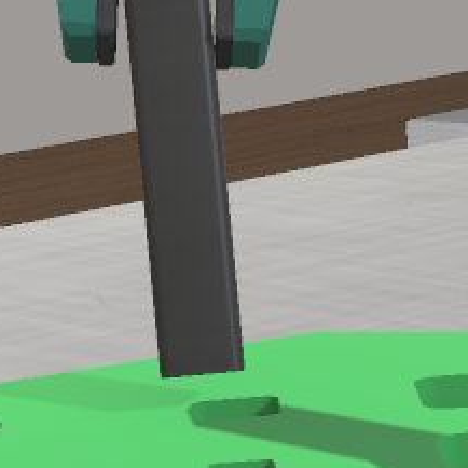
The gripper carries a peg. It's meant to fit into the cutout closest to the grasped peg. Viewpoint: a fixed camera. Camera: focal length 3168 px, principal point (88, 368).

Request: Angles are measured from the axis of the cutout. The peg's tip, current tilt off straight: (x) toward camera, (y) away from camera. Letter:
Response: x
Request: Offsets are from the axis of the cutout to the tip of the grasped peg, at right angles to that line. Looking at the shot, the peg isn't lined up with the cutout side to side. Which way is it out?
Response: Left
